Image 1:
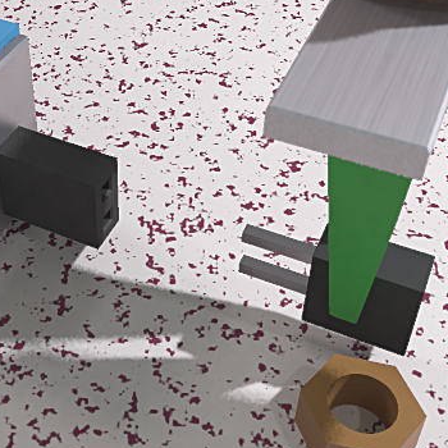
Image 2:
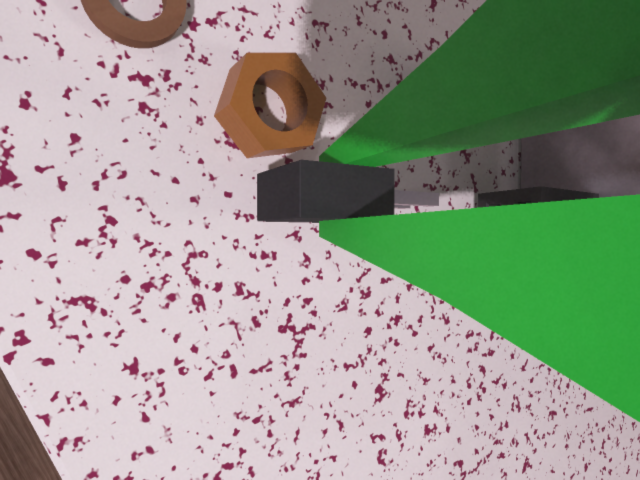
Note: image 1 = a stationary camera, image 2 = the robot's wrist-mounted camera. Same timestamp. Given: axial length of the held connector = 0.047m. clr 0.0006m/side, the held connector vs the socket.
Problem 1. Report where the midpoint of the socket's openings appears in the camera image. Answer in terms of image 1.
(107, 204)
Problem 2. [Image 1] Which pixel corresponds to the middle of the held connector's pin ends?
(242, 248)
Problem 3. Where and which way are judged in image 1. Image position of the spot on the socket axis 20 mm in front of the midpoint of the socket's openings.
(170, 226)
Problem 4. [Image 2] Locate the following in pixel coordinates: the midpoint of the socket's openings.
(507, 209)
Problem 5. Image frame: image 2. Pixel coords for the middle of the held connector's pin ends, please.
(420, 201)
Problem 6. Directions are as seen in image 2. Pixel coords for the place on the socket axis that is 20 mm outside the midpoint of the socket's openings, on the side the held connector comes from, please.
(466, 206)
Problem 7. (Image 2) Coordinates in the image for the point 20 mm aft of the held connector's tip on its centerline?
(365, 198)
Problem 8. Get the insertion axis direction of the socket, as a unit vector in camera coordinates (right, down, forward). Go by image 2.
[0.86, 0.02, 0.51]
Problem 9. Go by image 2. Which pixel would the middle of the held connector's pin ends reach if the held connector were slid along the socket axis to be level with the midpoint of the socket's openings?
(511, 209)
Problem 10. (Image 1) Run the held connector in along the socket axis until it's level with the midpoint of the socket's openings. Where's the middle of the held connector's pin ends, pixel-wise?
(107, 200)
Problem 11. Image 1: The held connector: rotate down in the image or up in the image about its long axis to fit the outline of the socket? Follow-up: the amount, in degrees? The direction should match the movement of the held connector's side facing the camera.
0 deg
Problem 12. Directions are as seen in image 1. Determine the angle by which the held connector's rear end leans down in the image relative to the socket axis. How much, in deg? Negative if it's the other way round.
-1
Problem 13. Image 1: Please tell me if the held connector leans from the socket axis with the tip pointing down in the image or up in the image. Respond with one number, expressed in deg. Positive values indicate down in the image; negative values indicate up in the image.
1
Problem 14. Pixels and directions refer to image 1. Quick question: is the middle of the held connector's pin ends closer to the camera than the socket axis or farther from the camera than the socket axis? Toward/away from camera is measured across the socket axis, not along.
Closer
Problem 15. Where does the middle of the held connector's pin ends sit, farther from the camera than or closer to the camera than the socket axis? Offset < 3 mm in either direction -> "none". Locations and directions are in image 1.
none
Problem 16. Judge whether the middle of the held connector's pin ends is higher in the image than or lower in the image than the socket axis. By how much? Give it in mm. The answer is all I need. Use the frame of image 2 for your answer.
0 mm
